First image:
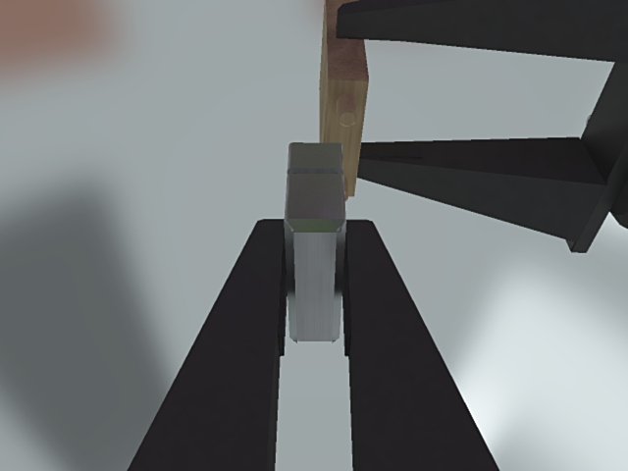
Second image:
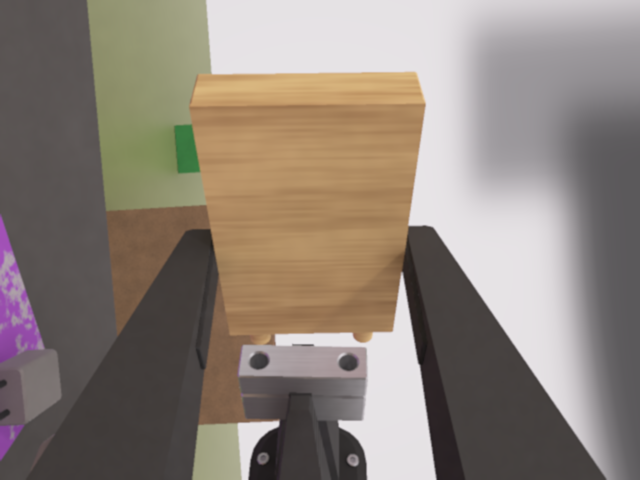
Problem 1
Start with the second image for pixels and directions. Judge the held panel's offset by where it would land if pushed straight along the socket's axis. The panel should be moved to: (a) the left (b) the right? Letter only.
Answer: a
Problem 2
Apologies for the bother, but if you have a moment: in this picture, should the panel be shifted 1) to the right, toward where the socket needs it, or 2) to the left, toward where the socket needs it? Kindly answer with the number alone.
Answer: 2
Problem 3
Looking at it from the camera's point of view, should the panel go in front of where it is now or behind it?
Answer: behind
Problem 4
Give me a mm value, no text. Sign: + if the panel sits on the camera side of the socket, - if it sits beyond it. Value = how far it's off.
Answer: 7
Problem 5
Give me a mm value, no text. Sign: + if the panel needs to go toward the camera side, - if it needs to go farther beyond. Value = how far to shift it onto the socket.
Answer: -7
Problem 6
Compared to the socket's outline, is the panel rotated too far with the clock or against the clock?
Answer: against
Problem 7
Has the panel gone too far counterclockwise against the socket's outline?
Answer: Yes
